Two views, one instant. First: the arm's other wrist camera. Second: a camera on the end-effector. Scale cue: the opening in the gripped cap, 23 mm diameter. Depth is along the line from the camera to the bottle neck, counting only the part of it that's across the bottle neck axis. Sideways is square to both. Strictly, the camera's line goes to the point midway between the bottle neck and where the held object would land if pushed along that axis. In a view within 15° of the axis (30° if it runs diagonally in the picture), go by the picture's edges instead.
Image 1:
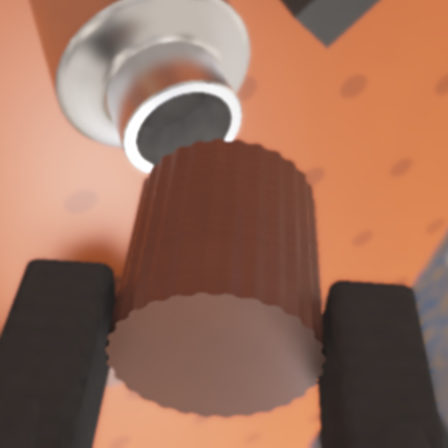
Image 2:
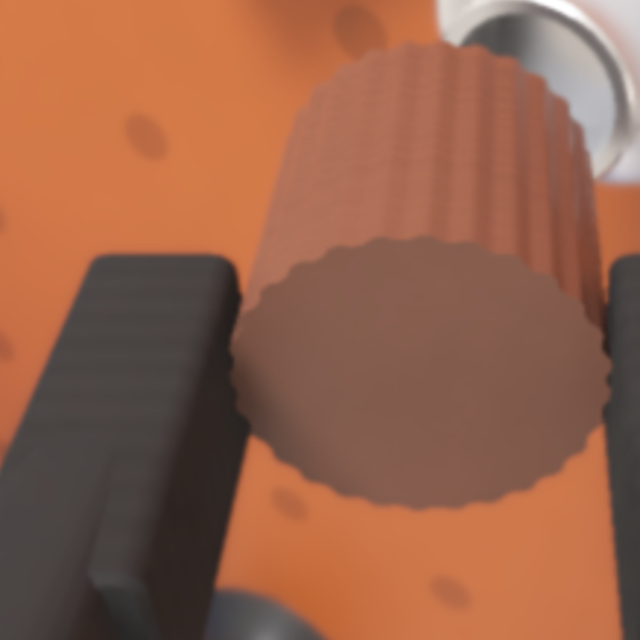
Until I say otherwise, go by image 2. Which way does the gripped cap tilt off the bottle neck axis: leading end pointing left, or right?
Left
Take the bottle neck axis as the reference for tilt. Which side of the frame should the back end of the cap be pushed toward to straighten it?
Left
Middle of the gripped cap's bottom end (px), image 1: (227, 204)
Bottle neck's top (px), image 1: (184, 131)
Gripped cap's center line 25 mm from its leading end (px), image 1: (215, 354)
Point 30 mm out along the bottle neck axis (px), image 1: (251, 273)
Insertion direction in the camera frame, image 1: [-0.39, -0.59, 0.70]
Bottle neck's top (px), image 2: (530, 97)
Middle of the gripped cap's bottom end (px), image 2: (438, 176)
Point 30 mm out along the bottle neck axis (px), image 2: (378, 257)
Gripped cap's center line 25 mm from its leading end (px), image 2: (421, 377)
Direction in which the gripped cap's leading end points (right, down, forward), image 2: [0.00, -0.59, 0.81]
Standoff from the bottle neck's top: 17 mm
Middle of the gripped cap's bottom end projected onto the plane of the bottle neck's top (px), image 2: (518, 92)
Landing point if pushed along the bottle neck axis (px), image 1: (191, 130)
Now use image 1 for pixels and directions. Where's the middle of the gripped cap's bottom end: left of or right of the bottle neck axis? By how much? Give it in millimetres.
Right, 1 mm
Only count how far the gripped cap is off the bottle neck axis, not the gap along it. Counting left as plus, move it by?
1 mm
